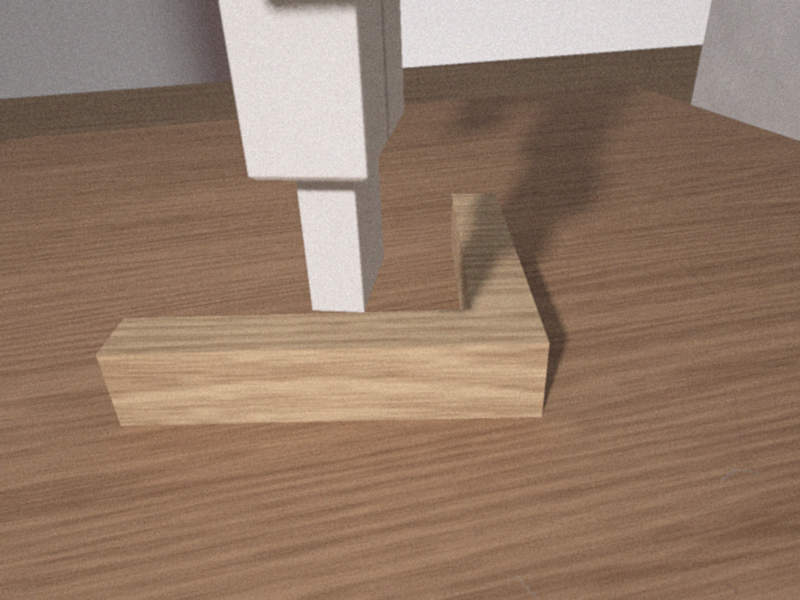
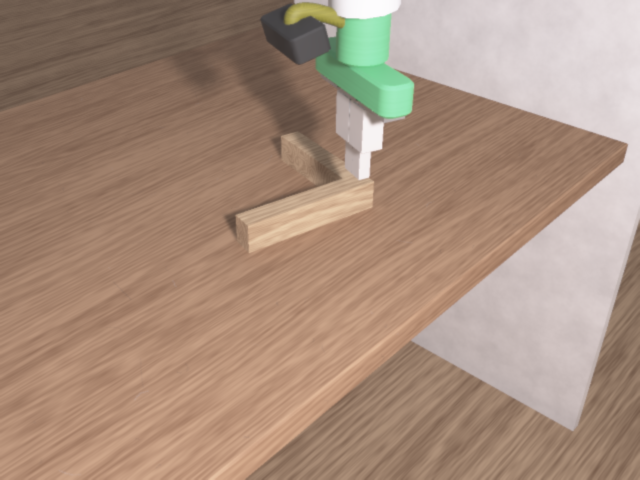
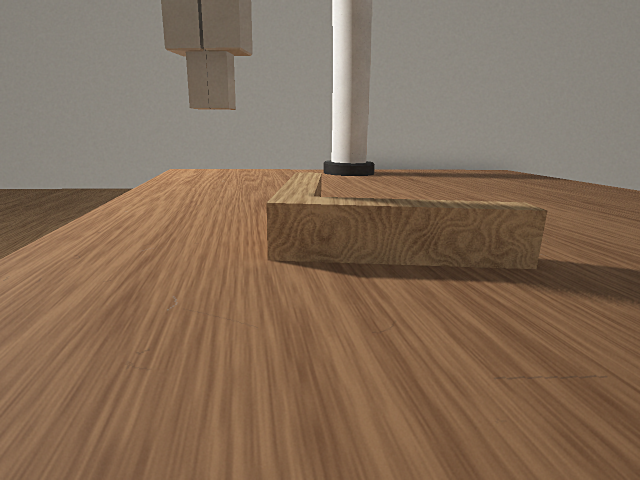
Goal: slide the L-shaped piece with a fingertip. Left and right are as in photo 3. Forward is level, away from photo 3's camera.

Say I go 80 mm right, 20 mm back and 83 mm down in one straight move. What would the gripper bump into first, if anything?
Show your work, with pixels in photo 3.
Path of the gripper's tip: (213, 109) to (330, 240)
Height above the table: 83 mm to 0 mm
After 72 mm, a finger hits the L-shaped piece at (283, 190).
Answer: The L-shaped piece
